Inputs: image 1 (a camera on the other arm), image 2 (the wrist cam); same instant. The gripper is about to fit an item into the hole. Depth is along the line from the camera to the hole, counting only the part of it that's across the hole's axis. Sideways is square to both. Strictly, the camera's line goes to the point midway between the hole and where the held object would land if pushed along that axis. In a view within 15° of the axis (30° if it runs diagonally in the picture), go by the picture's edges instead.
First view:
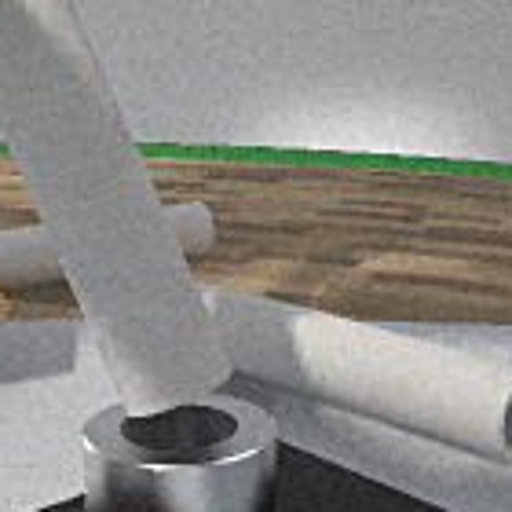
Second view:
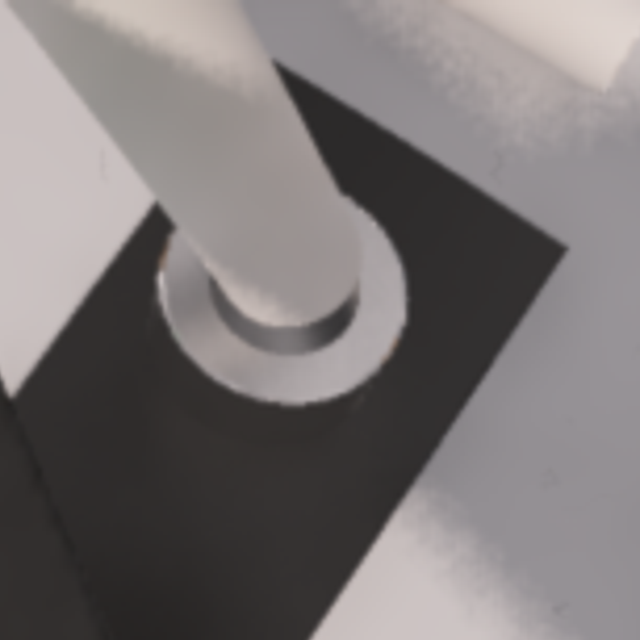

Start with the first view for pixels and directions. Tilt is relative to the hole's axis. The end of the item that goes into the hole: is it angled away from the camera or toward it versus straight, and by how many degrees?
Toward the camera, 7°

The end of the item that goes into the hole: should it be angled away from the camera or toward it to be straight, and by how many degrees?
Away from the camera, 7°

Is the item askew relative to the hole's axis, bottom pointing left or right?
Right

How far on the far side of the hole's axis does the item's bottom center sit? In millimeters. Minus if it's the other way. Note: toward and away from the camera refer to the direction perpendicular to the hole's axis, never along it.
1.1
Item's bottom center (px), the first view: [179, 391]
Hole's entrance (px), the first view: [178, 426]
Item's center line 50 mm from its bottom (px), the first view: [26, 43]
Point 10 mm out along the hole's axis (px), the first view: [175, 355]
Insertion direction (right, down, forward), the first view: [0.07, 0.92, 0.38]
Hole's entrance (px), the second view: [284, 285]
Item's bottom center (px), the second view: [290, 258]
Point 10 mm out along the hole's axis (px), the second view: [299, 248]
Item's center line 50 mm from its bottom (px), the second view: [144, 27]
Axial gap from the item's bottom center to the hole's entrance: 4.5 mm
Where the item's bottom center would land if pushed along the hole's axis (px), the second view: [283, 275]
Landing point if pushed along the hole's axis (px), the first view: [180, 422]
